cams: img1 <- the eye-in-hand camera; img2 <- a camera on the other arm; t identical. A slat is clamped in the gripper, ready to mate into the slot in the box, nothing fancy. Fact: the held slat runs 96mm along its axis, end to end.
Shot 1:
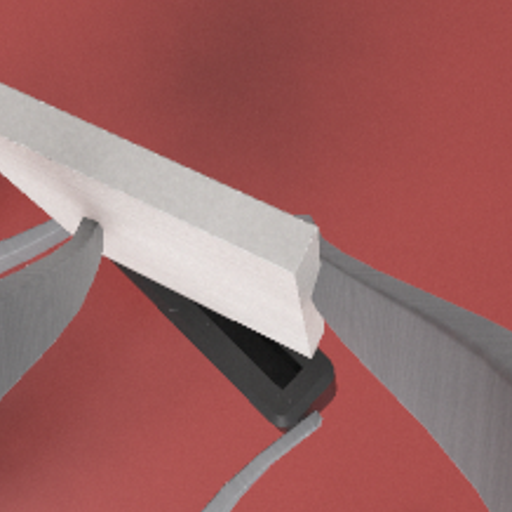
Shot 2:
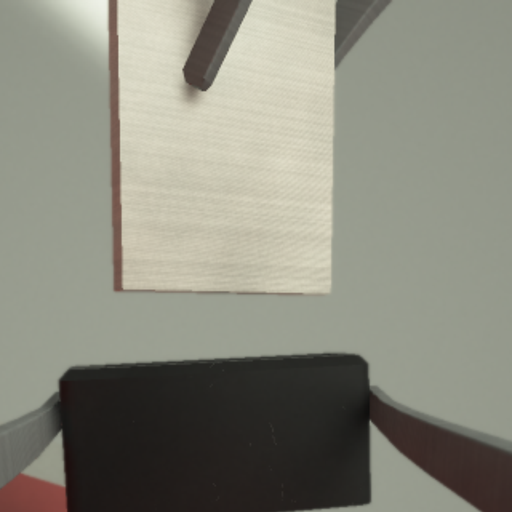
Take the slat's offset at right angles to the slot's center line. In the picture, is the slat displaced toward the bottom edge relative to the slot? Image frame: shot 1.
Yes
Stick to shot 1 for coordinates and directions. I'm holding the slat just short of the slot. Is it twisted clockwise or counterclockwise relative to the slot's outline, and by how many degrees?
Counterclockwise, 18 degrees.
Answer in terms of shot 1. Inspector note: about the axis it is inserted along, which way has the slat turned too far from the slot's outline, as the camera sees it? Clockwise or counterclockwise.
counterclockwise
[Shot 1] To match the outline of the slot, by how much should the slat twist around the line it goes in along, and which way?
Clockwise, 18°.
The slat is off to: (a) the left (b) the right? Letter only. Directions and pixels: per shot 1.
b
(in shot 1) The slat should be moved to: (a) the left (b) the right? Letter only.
a
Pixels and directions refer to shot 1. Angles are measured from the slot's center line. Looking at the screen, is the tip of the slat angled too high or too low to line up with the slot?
Too high
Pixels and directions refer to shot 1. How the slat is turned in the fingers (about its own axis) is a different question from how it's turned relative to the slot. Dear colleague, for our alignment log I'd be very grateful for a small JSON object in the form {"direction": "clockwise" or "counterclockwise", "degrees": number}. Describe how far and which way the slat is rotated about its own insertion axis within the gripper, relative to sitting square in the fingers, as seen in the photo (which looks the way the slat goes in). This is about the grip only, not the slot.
{"direction": "clockwise", "degrees": 28}
